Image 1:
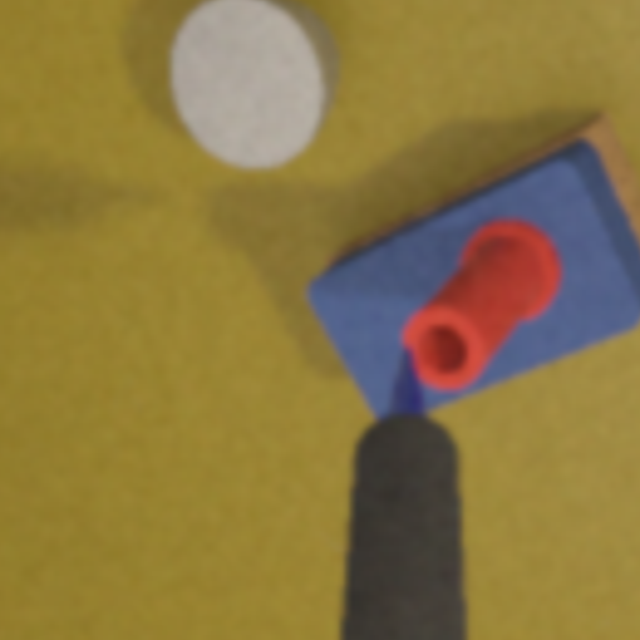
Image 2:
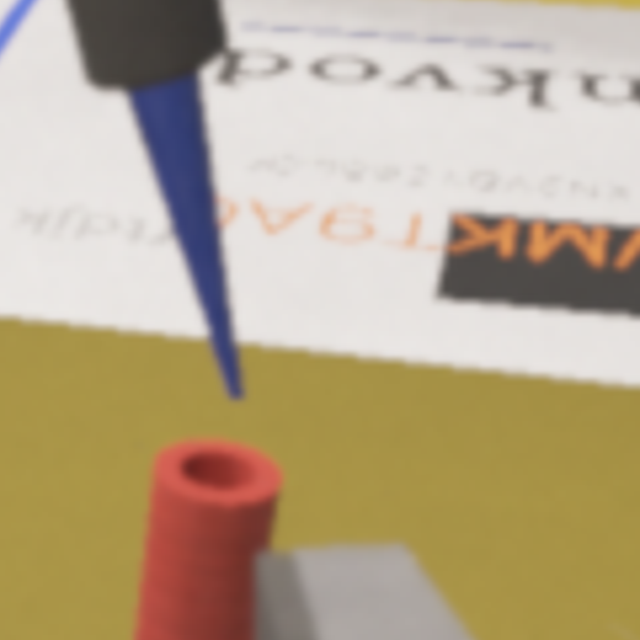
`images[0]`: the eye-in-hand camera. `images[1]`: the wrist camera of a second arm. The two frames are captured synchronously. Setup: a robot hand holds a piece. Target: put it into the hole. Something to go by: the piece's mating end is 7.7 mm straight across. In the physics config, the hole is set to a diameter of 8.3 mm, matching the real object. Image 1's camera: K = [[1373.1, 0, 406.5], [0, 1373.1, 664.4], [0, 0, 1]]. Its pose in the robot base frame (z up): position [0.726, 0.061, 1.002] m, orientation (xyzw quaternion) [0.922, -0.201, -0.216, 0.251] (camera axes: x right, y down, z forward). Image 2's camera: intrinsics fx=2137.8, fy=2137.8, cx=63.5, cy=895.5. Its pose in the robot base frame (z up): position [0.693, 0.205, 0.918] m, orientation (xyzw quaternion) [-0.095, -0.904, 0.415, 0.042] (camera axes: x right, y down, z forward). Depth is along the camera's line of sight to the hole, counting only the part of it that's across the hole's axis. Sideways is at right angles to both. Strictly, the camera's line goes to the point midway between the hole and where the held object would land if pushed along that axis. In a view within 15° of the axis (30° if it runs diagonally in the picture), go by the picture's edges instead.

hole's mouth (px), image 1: (443, 349)
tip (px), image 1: (407, 350)
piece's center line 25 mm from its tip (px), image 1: (406, 432)
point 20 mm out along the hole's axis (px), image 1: (395, 404)
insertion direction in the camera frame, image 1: [0.36, -0.57, 0.74]
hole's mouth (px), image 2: (217, 470)
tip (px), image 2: (237, 397)
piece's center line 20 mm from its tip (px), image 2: (189, 197)
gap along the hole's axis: 0.010 m
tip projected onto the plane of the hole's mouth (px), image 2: (224, 491)
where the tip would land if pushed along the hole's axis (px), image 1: (432, 323)
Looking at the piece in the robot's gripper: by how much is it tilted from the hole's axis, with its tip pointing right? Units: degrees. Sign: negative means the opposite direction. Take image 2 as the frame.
20
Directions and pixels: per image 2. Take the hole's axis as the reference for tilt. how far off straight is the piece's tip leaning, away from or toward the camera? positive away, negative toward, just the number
-5°
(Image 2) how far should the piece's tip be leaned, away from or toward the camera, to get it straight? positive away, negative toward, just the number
+5°
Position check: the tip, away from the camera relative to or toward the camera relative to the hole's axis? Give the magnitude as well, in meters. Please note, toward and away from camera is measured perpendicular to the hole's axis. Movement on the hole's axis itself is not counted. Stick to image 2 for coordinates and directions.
0.004 m toward
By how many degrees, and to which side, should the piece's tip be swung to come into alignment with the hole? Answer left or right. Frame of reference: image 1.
17 degrees, right
